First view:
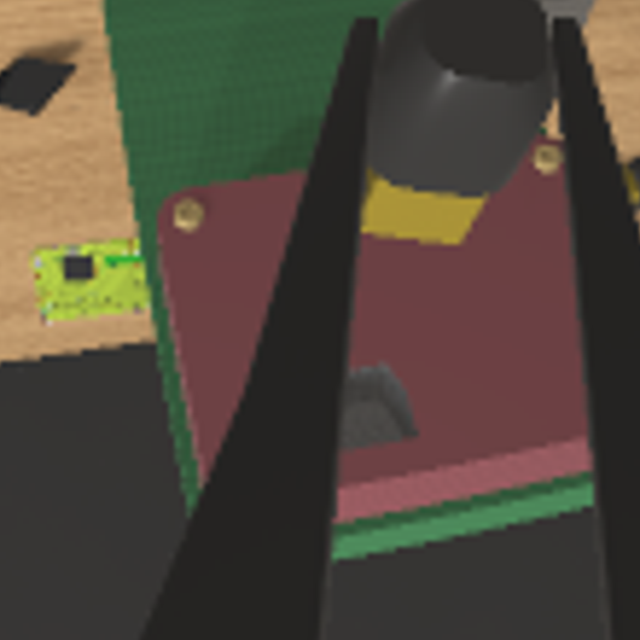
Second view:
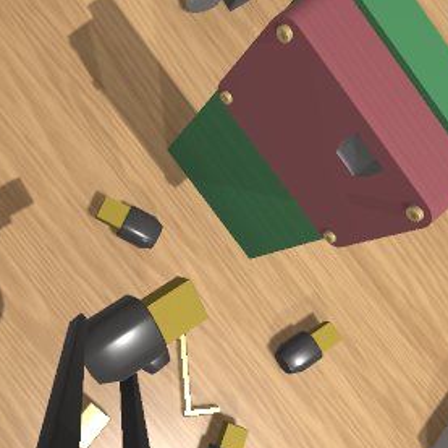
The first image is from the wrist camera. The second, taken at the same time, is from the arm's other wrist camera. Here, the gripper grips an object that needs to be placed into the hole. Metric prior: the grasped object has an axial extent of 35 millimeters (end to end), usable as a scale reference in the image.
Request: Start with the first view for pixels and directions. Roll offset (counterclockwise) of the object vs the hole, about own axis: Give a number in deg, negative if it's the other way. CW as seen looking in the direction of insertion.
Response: -15

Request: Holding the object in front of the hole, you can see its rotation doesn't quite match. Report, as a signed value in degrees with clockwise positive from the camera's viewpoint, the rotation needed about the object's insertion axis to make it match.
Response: -15 degrees
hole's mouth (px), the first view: (367, 406)
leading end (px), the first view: (408, 192)
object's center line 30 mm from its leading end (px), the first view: (472, 57)
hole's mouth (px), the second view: (357, 158)
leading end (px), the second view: (189, 295)
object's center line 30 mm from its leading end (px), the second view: (101, 351)
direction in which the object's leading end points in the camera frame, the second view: [0.83, -0.52, 0.19]
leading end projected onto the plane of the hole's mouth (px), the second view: (355, 158)
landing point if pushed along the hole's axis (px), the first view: (368, 401)

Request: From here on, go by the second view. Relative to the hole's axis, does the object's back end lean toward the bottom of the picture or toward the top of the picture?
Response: up
